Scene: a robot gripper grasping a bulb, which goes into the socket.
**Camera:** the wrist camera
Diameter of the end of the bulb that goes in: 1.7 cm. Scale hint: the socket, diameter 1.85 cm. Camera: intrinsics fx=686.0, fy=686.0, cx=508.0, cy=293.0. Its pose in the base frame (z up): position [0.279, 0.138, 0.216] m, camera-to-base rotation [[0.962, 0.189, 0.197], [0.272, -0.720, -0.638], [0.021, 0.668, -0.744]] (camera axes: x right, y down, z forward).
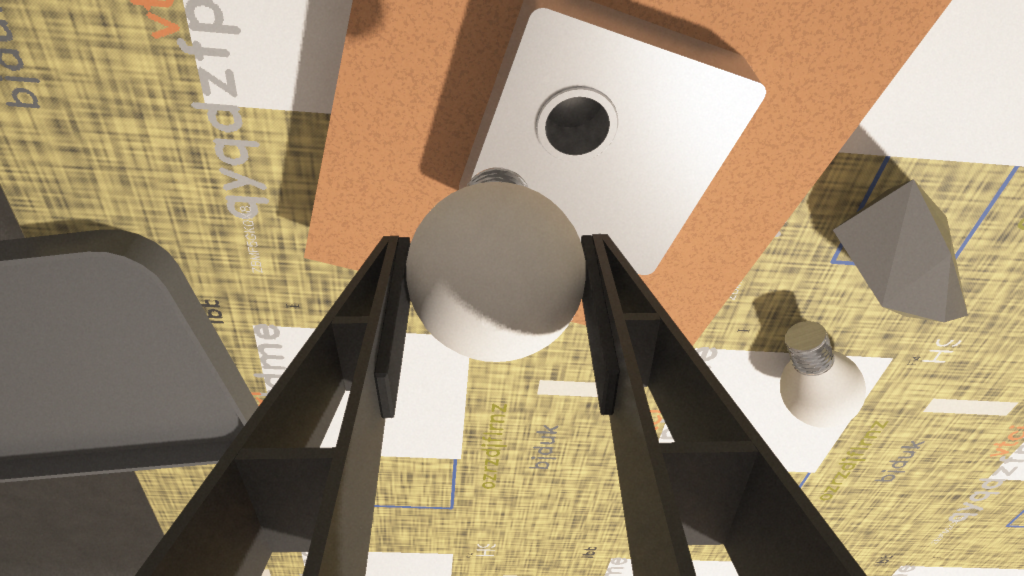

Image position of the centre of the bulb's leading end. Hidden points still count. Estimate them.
[497, 198]
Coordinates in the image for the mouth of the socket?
[577, 126]
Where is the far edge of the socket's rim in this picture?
[579, 155]
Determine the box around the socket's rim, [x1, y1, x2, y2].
[545, 96, 609, 155]
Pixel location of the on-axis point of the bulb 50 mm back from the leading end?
[495, 303]
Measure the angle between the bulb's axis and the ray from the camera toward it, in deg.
22°
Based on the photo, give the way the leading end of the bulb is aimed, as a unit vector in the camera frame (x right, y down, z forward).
[-0.01, -0.50, 0.86]
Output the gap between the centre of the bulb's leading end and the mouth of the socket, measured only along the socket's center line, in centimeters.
3.65 cm
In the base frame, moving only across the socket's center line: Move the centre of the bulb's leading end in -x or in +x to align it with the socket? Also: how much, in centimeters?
+x, 2.24 cm
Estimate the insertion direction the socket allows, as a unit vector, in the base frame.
[0.00, 0.00, -1.00]
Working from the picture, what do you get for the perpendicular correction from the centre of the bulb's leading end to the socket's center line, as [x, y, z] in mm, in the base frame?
[22.4, 5.8, 0.0]
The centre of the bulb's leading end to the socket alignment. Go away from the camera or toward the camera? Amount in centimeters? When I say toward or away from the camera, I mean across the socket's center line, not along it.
Away, 0.34 cm
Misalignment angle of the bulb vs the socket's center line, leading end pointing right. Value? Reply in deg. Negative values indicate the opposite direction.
-1
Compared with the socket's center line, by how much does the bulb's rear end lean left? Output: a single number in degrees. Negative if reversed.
-1
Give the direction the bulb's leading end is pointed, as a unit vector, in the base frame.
[0.07, -0.19, -0.98]
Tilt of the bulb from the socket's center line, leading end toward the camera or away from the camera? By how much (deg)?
Away, 12°
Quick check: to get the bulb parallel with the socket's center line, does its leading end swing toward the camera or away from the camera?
Toward
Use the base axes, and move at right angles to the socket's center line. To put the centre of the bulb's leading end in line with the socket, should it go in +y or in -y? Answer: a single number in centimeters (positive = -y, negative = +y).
-0.58
